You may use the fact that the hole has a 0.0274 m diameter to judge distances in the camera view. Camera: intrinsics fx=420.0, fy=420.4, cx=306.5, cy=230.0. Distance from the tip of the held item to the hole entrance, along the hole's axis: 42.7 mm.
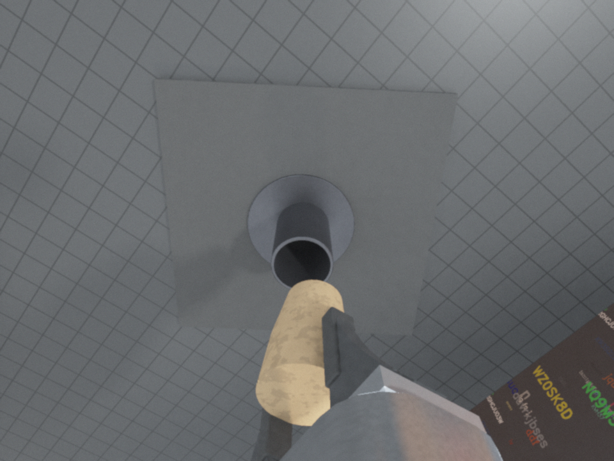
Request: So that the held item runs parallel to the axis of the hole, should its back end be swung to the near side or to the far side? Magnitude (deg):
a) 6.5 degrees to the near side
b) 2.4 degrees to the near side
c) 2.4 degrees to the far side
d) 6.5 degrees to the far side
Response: a

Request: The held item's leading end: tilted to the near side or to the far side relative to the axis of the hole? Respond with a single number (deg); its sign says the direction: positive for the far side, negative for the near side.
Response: -6.5

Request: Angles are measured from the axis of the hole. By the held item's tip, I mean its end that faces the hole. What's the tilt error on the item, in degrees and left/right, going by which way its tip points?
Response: 5.6° right

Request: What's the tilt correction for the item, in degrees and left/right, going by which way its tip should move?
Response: 5.6° left

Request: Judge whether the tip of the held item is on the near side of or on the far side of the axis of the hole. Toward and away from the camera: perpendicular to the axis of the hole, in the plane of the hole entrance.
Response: Near side

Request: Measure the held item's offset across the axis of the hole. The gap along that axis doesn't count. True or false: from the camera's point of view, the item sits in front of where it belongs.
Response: True

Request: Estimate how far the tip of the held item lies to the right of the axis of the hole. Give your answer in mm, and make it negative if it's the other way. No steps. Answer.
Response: 5.2

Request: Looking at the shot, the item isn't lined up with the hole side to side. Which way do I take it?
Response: Left
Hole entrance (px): [302, 265]
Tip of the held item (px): [314, 301]
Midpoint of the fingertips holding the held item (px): [306, 354]
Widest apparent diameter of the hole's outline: 57 px
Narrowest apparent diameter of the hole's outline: 49 px
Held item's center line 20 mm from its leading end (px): [309, 341]
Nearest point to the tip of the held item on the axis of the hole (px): [301, 320]
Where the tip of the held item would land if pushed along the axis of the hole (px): [313, 249]
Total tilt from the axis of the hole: 8.5 degrees
